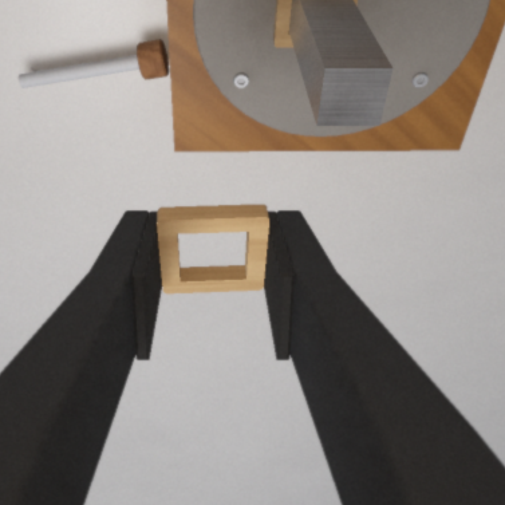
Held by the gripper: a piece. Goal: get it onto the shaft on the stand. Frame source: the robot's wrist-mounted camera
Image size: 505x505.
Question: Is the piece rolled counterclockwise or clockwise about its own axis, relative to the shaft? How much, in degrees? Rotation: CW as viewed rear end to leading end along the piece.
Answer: 0 degrees
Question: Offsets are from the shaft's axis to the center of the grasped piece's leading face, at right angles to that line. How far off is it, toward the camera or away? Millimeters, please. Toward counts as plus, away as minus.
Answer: -17.5 mm
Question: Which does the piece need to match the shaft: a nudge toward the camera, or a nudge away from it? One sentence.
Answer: It needs a nudge toward the camera.
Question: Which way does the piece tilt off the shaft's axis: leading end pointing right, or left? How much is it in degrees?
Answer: left, 2 degrees
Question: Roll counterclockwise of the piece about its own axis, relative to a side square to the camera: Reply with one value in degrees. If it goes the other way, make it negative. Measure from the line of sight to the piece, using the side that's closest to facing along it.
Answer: -3
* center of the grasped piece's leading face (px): (212, 243)
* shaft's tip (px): (353, 98)
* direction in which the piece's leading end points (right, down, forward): [-0.05, -0.63, 0.78]
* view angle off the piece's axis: 46 degrees
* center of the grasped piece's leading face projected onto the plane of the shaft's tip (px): (211, 191)
